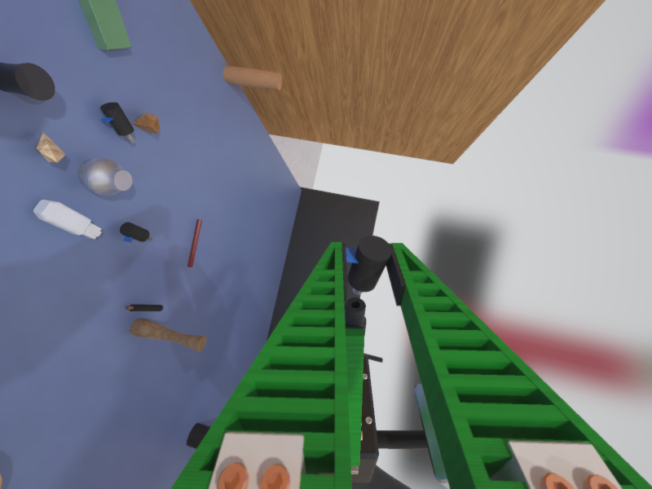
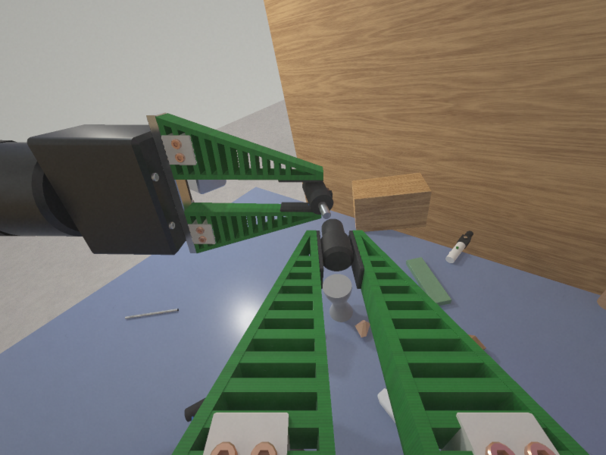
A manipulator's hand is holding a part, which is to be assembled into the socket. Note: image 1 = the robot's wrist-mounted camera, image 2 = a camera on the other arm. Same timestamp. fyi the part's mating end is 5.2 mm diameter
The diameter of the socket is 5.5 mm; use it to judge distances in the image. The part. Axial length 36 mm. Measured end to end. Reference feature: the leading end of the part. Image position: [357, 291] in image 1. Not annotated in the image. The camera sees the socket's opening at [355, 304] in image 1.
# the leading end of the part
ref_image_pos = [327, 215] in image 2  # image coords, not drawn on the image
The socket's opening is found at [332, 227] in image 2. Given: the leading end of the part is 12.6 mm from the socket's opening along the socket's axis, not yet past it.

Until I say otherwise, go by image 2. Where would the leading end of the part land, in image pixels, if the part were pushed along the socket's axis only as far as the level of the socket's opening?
[328, 227]
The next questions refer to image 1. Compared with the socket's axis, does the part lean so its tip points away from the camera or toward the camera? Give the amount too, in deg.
Away, 11 degrees
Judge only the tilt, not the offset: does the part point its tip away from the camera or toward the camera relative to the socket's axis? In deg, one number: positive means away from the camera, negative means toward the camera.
11
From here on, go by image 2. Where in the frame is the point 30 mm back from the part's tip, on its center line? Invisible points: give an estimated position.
[314, 189]
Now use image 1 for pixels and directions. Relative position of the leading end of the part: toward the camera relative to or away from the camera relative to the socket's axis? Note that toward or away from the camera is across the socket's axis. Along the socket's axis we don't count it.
Toward
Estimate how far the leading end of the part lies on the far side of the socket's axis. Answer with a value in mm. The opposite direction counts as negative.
-1.9
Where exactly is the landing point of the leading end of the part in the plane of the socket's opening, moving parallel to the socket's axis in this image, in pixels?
[355, 307]
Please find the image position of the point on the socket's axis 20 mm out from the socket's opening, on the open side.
[357, 278]
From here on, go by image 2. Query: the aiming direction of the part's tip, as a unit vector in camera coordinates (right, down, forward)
[0.21, 0.64, -0.74]
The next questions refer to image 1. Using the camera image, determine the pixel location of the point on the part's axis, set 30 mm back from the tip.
[371, 256]
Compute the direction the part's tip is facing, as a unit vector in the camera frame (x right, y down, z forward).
[-0.13, 0.67, 0.73]
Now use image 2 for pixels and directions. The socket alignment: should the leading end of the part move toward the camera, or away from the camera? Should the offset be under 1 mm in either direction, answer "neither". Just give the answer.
neither
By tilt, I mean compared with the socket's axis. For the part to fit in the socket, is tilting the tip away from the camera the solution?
No
